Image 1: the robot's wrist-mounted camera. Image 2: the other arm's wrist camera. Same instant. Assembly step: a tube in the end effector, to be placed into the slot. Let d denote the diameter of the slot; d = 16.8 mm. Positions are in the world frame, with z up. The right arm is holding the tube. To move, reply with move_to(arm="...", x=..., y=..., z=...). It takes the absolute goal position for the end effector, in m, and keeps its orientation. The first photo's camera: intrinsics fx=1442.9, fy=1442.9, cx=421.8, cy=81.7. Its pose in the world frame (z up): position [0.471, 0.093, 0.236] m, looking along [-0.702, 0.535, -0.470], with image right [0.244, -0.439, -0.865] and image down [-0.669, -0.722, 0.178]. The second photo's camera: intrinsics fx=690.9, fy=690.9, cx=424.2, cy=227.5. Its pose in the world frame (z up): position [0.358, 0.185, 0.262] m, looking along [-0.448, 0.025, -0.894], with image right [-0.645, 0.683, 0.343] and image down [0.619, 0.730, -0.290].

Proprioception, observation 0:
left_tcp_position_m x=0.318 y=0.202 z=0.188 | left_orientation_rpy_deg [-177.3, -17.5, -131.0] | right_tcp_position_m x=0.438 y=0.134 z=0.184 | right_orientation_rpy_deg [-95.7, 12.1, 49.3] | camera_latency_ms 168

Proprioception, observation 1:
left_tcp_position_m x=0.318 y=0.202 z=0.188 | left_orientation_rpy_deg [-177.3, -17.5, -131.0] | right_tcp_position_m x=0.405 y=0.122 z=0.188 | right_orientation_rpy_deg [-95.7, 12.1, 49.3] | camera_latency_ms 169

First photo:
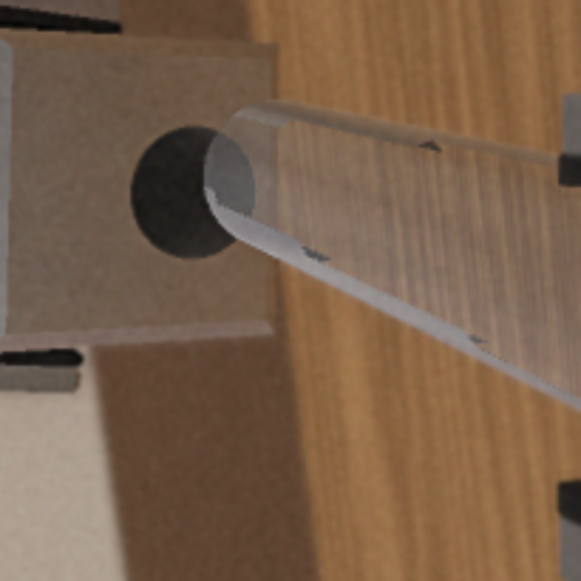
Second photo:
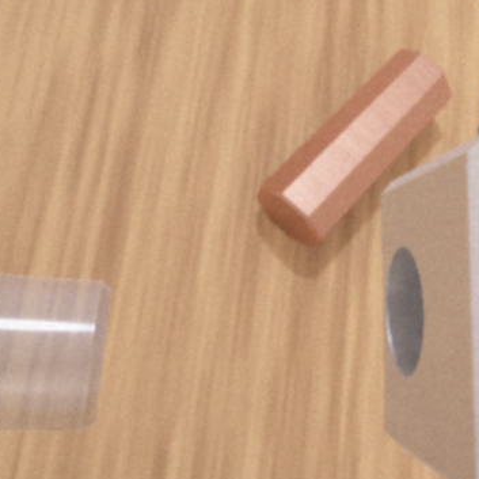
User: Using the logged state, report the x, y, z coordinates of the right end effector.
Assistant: x=0.405 y=0.122 z=0.188
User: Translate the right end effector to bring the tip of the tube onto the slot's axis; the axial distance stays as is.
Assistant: move_to(arm="right", x=0.402, y=0.119, z=0.184)
